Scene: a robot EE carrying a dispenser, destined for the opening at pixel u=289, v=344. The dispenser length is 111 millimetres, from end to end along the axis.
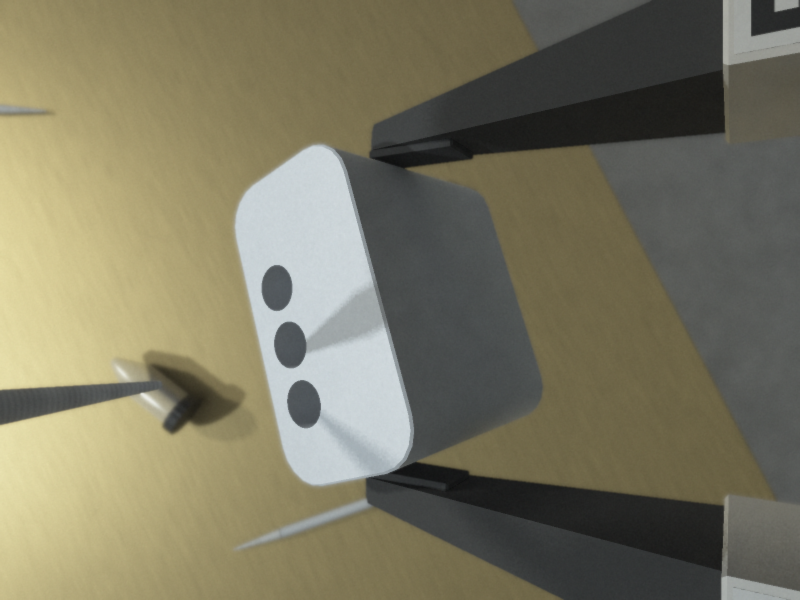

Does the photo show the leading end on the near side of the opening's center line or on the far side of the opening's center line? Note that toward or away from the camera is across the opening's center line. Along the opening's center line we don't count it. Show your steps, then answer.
Leading end at [159, 384], opening at [289, 344]
Gap along the axis ≈ 19.0 mm
Pushed straight in, it lands at [268, 369]
Its miss has a component of 23.9 px to the far side
Scale that way ≈ 4.16 px/mm
Offset = 23.9 / 4.16 = 5.7 mm
=> far side
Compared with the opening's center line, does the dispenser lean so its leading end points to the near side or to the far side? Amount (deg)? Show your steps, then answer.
Leading end at [159, 384]
10 mm back along its center line: [83, 395]
If it were straight, that would be at [83, 395]
The difference has a component of 0.3 px to the far side
At about 3.77 px/mm, that's 0.3 / 3.77 = 0.1 mm
Its rear end leans asin(0.1 / 10) = 1° that way, so its leading end points to the near side
=> 1 deg to the near side
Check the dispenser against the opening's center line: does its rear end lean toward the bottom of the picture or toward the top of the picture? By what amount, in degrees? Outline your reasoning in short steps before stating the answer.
Leading end at [159, 384]
10 mm back along its center line: [83, 395]
If it were straight, that would be at [83, 395]
The difference has a component of 0.3 px toward the bottom of the picture
At about 8.16 px/mm, that's 0.3 / 8.16 = 0.0 mm
Its rear end leans asin(0.0 / 10) = 0° that way
=> 0 deg
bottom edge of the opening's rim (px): [292, 368]
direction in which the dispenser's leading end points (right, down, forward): [0.60, -0.01, 0.80]
